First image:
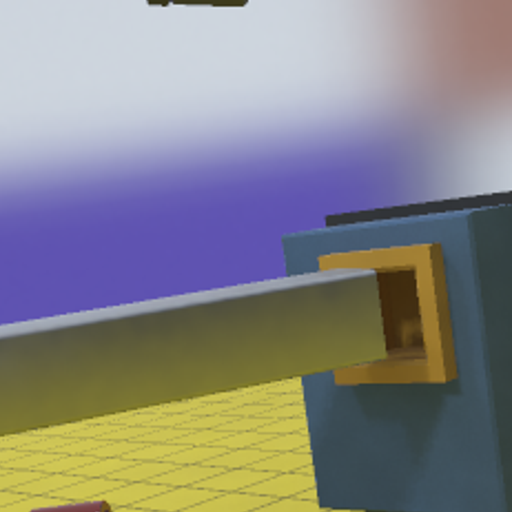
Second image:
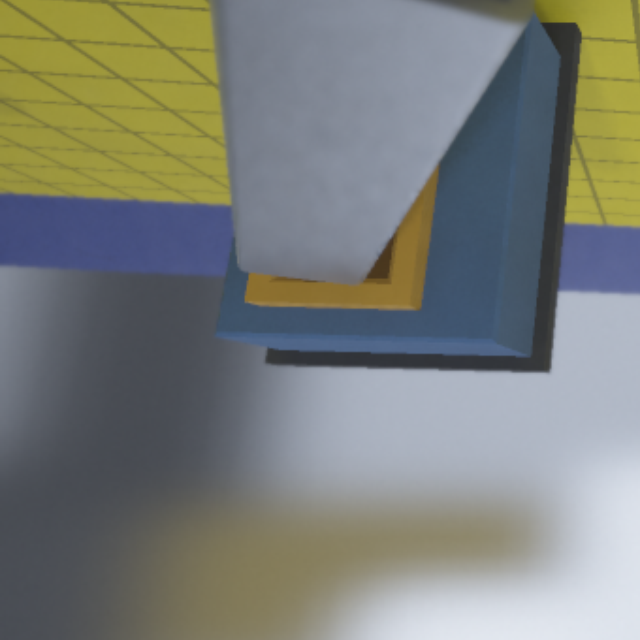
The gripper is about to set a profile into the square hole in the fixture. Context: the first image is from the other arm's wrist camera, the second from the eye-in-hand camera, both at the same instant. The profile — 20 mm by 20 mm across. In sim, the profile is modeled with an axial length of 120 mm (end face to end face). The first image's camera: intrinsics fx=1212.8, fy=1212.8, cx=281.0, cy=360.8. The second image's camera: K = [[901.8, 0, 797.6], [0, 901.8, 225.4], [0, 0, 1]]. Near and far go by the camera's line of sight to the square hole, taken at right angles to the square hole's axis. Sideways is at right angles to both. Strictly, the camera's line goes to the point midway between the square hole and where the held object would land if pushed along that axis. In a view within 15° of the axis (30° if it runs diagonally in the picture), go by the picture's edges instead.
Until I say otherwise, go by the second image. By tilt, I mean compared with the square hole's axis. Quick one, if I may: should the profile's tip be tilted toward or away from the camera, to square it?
Toward

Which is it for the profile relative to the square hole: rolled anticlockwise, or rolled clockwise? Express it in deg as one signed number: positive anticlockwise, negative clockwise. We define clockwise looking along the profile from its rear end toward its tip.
-1

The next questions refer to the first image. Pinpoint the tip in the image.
(362, 312)

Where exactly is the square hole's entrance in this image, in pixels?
(380, 317)

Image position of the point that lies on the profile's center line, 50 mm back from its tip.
(146, 352)

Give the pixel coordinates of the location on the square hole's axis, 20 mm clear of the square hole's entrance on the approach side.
(328, 332)

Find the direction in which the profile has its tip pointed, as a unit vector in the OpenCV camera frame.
[0.92, -0.18, 0.34]

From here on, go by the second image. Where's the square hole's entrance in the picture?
(339, 223)

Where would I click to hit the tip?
(311, 224)

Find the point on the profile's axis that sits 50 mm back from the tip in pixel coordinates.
(330, 146)

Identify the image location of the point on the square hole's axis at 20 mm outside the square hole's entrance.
(280, 193)

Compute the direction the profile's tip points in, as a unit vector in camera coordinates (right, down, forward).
[-0.50, 0.21, 0.84]

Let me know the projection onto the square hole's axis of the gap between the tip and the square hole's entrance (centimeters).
0.79 cm

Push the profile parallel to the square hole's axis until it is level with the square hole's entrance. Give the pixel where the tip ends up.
(333, 234)

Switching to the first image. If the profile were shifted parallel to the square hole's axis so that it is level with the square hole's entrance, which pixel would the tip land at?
(381, 307)

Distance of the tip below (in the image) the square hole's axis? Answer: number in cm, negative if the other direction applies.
-0.21

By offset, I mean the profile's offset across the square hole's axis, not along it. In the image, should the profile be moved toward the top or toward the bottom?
Bottom
